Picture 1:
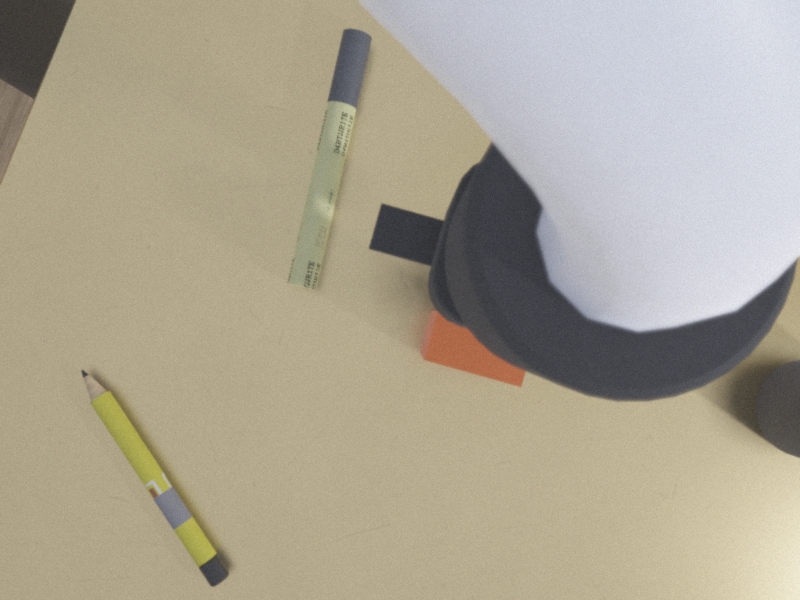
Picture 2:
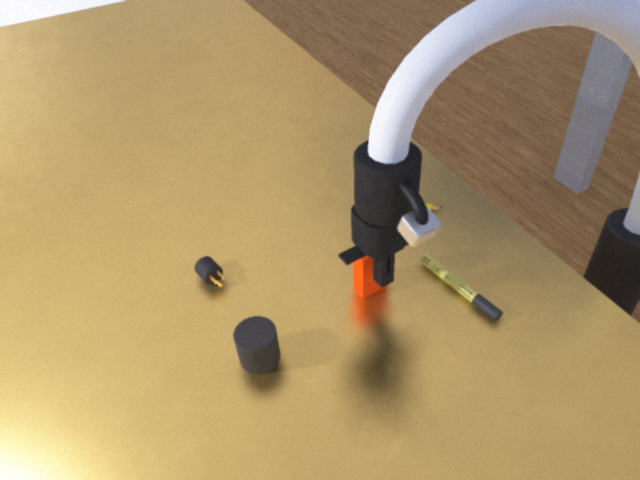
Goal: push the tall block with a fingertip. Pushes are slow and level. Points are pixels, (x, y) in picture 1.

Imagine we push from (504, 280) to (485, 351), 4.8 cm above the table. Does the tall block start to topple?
Yes

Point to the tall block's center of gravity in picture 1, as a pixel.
(471, 345)
